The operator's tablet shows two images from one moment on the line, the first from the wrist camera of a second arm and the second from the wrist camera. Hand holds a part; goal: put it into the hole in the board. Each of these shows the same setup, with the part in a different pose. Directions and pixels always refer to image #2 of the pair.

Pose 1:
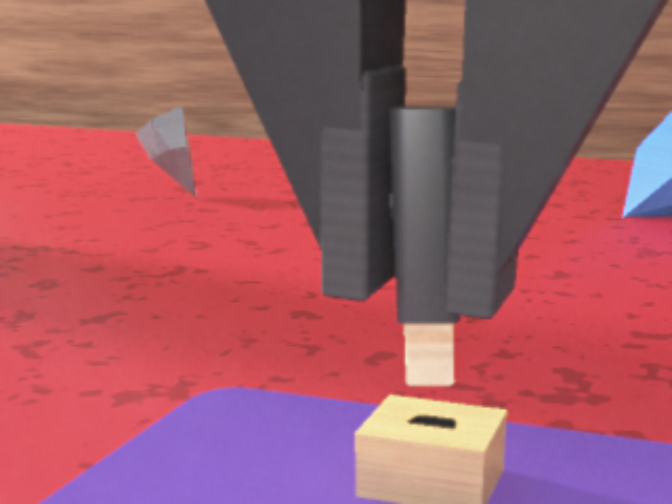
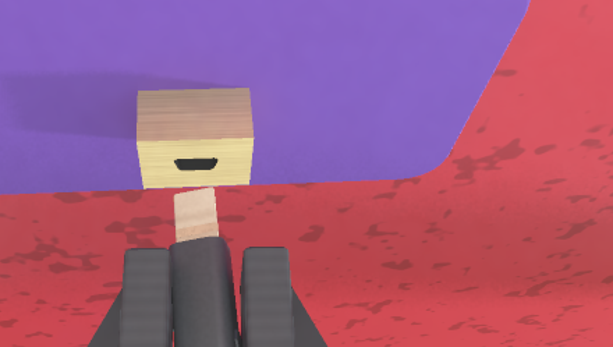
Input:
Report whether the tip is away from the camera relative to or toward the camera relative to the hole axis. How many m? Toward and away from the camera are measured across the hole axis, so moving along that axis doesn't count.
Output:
0.0034 m toward
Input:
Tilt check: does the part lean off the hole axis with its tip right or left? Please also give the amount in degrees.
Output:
2.5° left
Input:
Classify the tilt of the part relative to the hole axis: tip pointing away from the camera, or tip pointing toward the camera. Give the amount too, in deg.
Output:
1.4° toward
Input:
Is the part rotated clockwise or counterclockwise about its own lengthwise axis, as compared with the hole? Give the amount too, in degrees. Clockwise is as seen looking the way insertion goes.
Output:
14.1° counterclockwise

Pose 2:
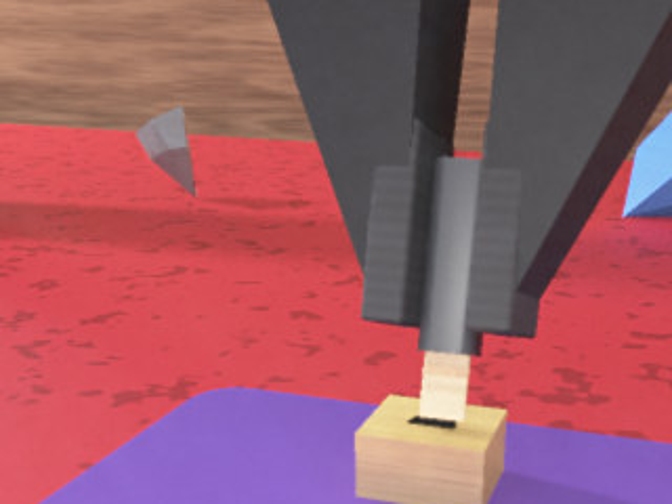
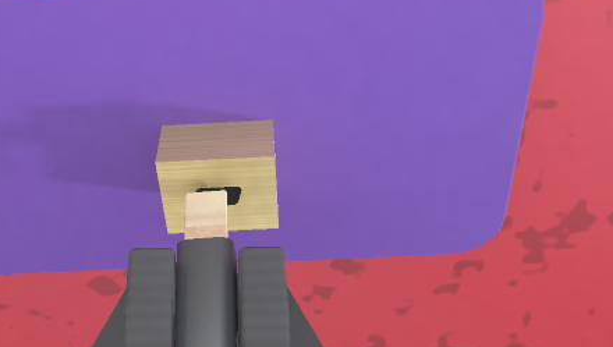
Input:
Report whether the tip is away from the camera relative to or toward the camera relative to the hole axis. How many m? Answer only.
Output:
0.0012 m toward
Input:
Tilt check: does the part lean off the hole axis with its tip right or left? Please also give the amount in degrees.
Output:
3.7° left
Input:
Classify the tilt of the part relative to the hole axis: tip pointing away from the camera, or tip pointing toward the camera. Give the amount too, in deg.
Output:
19.7° toward
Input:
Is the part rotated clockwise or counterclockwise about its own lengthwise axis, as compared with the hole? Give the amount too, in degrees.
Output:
1.7° counterclockwise

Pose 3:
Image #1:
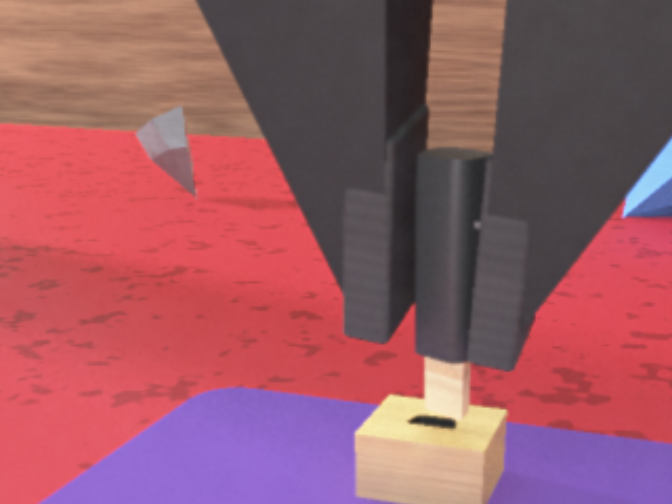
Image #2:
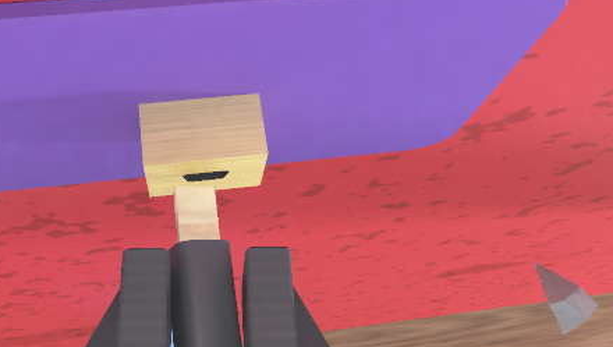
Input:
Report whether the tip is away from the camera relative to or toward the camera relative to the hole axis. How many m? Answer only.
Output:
0.0010 m toward
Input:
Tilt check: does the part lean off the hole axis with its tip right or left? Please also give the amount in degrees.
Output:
0.2° right
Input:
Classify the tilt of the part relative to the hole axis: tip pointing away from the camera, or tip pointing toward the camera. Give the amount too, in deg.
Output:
1.5° away
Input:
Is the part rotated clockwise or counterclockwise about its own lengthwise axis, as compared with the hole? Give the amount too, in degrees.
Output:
21.4° clockwise

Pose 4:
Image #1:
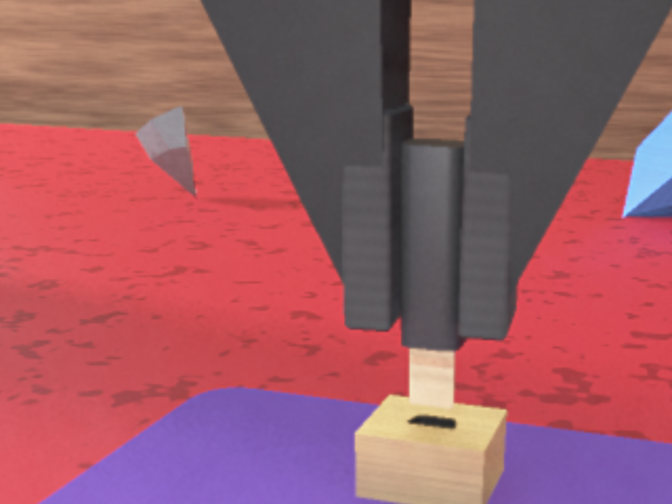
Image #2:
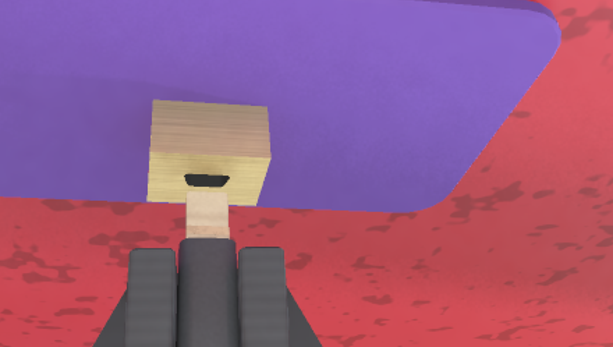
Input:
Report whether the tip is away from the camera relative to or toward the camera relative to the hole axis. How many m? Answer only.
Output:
0.0003 m toward
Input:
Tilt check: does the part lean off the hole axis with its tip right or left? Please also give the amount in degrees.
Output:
0.1° left
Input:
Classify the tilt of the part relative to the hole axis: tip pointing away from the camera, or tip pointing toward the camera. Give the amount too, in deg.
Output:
0.0°
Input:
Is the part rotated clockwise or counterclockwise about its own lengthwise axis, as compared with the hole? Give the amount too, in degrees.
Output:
0.0°

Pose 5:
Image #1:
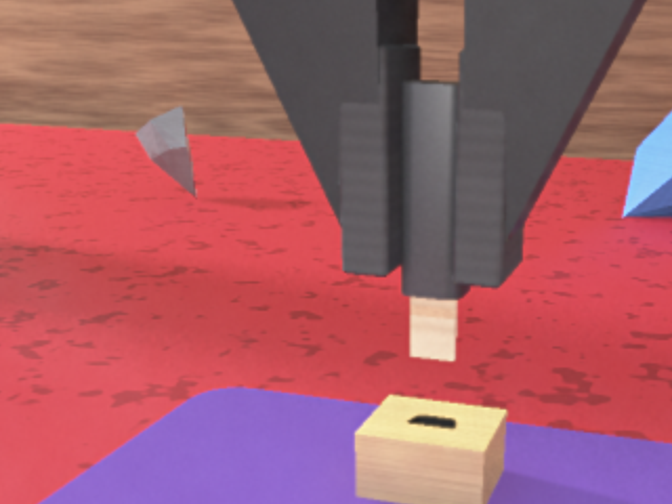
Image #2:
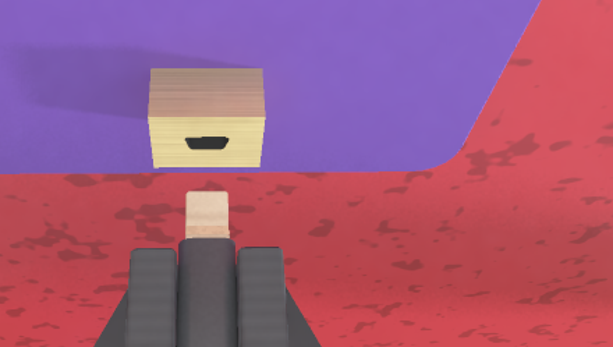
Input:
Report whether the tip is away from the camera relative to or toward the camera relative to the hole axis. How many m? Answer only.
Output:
0.0000 m
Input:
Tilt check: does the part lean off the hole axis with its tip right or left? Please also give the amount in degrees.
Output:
0.0°
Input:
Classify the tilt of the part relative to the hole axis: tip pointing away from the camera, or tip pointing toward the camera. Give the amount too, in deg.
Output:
0.0°
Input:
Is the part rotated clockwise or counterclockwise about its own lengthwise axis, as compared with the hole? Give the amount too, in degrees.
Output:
0.0°
